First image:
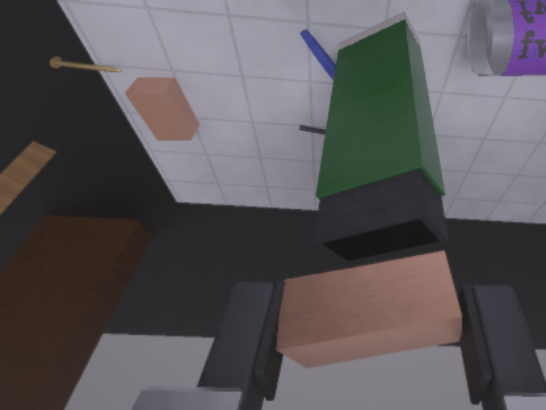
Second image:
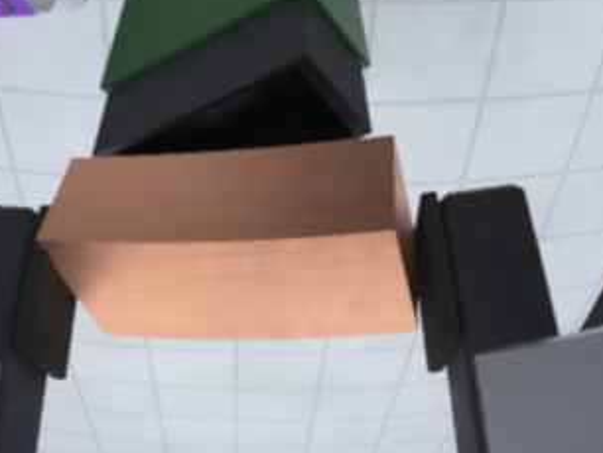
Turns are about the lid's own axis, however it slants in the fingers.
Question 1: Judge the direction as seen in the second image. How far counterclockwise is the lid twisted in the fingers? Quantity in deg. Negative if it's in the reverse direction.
10

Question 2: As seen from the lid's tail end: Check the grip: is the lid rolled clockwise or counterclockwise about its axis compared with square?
counterclockwise
